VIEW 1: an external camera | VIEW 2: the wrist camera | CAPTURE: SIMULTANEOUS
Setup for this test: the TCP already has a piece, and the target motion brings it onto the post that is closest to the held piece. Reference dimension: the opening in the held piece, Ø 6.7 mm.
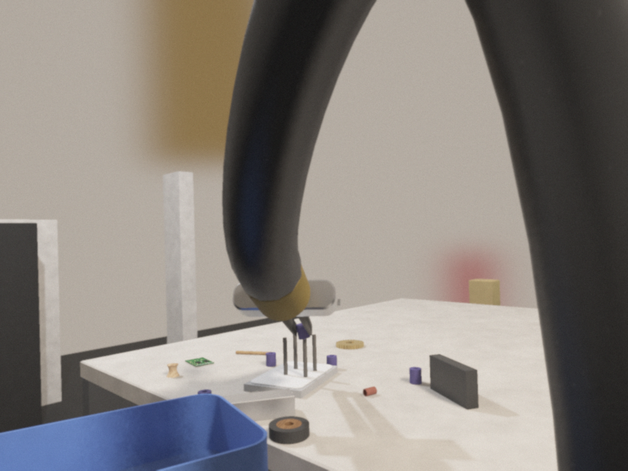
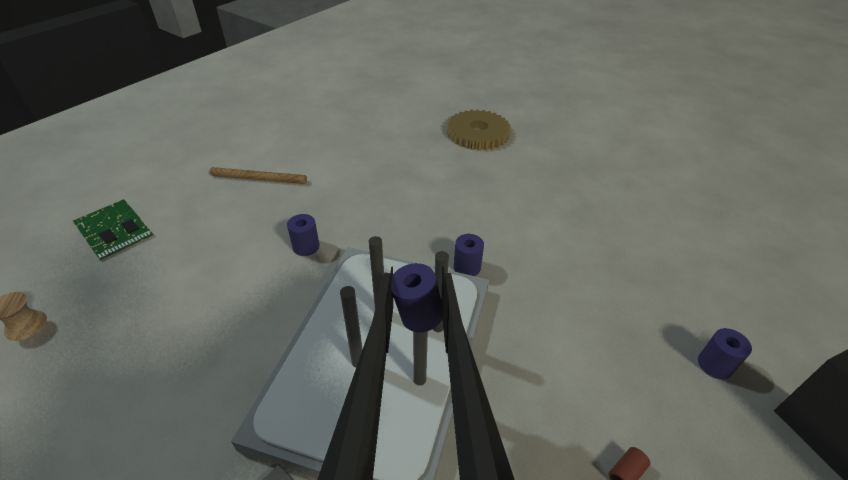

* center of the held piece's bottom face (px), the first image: (304, 338)
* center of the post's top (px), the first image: (304, 339)
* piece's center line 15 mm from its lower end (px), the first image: (302, 327)
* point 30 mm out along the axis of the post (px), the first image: (303, 317)
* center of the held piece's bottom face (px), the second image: (422, 314)
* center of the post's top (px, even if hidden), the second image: (420, 310)
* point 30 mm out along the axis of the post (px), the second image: (421, 258)
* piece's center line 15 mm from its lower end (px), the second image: (415, 290)
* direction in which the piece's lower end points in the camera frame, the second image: [0.18, 0.71, 0.69]
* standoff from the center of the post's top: 2.2 mm
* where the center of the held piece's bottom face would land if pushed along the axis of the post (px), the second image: (422, 318)
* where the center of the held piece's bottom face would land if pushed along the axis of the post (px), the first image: (304, 339)
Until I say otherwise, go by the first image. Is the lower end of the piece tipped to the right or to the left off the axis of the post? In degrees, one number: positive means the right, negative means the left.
10.9
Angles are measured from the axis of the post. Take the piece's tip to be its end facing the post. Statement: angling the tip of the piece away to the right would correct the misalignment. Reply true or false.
false
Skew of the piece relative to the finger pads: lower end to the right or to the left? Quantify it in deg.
right, 11.0°
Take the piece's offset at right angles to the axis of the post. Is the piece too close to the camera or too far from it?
Too close
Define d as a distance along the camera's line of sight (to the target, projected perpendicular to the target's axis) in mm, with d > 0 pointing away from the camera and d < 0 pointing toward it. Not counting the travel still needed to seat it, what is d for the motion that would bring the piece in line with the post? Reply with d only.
4.0
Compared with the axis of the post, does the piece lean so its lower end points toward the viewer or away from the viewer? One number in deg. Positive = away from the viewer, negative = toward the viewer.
-1.4
